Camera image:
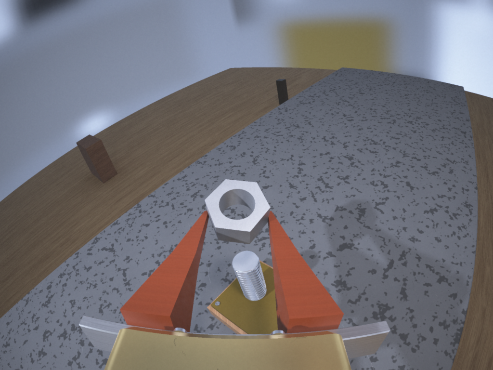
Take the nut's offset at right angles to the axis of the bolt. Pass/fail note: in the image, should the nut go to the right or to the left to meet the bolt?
To the left
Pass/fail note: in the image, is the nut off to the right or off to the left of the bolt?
Off to the right
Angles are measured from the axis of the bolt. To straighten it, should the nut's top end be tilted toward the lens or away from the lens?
Away from the lens, 19 degrees.
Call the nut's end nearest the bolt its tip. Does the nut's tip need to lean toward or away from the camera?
It needs to lean toward the camera.
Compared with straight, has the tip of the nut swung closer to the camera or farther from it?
farther
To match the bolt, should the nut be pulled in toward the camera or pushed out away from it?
Pulled in
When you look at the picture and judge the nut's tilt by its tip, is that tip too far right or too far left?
The tip is too far left.
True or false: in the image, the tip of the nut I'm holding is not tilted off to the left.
False
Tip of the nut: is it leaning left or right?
Left.
